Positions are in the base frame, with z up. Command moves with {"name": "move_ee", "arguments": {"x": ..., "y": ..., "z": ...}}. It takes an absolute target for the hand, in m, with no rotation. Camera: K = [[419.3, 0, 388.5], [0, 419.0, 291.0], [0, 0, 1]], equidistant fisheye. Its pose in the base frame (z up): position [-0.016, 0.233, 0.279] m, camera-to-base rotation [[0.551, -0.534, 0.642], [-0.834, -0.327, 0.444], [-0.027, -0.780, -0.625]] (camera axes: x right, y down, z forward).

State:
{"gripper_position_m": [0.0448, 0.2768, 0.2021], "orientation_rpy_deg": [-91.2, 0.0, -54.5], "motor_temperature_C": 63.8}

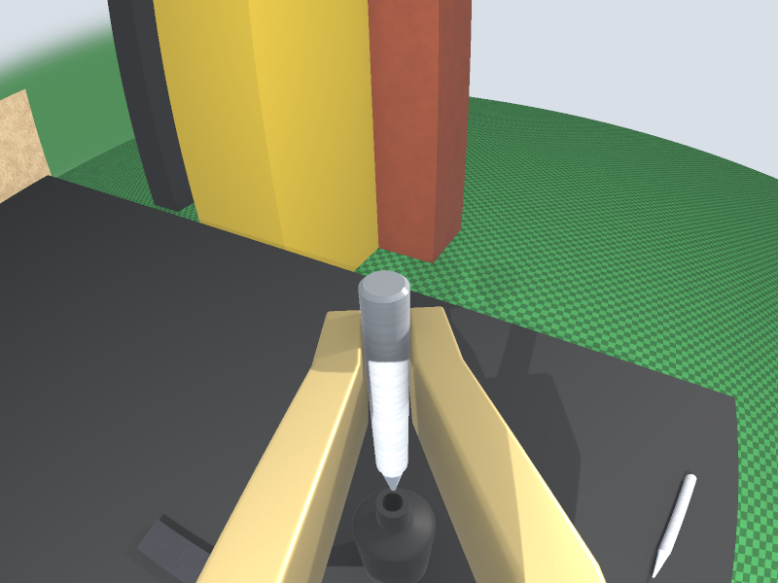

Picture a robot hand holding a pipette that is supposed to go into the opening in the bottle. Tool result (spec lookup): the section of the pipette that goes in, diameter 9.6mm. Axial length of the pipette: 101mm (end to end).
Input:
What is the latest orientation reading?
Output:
[-91.2, 0.0, -54.5]
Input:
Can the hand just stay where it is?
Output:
{"name": "move_ee", "arguments": {"x": 0.0448, "y": 0.2768, "z": 0.2021}}
